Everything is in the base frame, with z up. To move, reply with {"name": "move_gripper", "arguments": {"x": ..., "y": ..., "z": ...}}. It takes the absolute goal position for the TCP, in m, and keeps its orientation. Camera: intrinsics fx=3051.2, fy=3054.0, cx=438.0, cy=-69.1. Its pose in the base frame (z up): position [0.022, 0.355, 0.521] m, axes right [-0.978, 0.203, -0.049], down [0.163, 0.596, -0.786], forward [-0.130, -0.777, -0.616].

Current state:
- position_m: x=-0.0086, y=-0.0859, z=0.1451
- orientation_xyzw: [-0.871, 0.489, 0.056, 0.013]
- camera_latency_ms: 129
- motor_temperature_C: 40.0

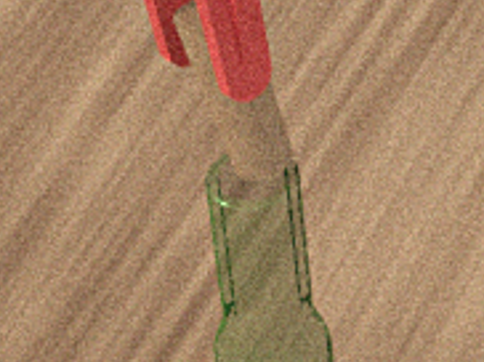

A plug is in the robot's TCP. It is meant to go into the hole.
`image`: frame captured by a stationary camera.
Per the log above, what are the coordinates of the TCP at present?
x=-0.0086, y=-0.0859, z=0.1451
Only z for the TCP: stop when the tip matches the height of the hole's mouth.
{"name": "move_gripper", "arguments": {"x": -0.0086, "y": -0.0859, "z": 0.1433}}
